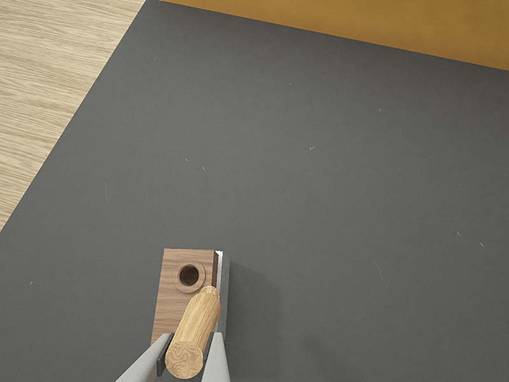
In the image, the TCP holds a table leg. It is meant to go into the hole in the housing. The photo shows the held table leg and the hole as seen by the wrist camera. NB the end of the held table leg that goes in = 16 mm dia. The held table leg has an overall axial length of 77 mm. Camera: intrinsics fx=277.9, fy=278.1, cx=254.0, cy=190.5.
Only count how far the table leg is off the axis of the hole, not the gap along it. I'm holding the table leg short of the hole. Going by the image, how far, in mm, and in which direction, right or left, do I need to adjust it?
24.4 mm, left

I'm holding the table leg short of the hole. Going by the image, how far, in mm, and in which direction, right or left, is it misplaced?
24.4 mm, right

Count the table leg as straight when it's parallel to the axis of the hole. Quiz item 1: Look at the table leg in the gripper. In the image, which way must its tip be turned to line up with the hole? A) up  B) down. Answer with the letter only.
B

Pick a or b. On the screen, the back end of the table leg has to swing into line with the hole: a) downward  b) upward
b

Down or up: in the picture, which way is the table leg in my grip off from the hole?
down
